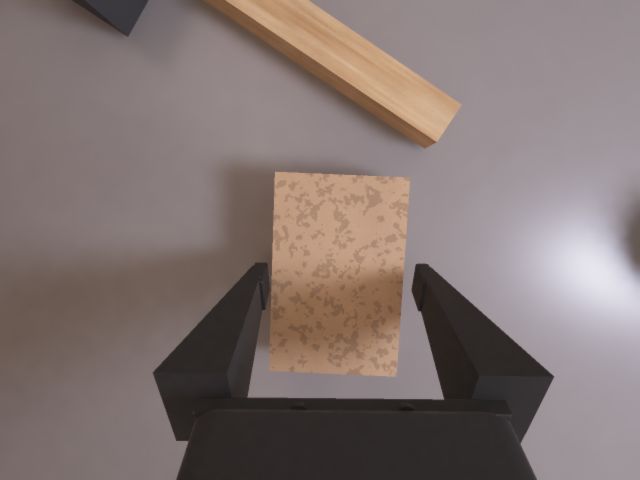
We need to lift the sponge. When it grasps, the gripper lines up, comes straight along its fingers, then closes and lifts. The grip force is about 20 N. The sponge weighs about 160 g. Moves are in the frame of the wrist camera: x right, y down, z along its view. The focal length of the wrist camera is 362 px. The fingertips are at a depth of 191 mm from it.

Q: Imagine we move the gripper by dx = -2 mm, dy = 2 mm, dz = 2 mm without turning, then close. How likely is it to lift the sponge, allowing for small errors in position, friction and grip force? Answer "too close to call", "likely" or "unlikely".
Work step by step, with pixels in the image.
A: Open fingertips: (265, 279) and (408, 280)
Their height above the table: 21 mm
Way in: clear.
The fingers overlap it by 12 mm from their tips.
Width at the pads: 67 mm
Once gripped, the pads press on it head-on.
Weight: about 160 g
Center of mass: (336, 271)
The pads can hold that.
Answer: likely

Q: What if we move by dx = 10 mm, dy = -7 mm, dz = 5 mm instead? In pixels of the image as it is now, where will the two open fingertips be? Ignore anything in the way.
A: (288, 262) and (429, 263)

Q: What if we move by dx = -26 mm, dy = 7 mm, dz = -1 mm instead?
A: (220, 290) and (364, 291)

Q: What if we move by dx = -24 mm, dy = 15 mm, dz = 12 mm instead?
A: (229, 300) and (365, 301)

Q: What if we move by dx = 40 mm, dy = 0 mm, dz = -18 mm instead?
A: (347, 279) and (506, 281)

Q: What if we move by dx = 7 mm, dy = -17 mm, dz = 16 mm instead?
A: (284, 243) and (417, 244)
